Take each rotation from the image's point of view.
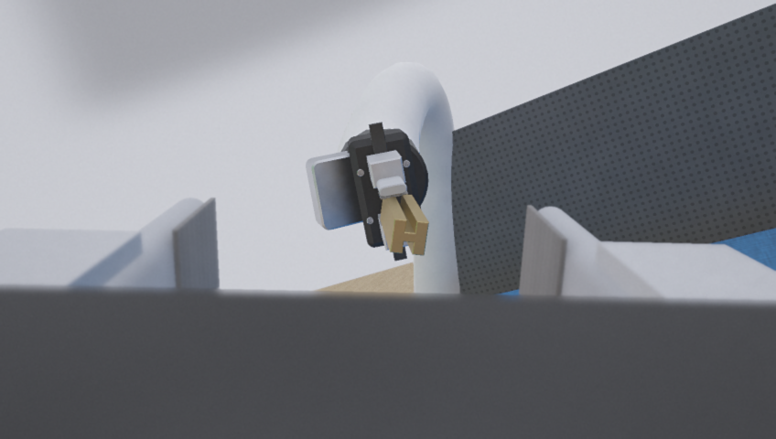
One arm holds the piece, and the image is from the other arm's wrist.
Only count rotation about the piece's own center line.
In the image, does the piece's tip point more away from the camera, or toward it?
toward

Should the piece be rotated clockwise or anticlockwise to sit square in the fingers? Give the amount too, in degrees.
anticlockwise, 18 degrees
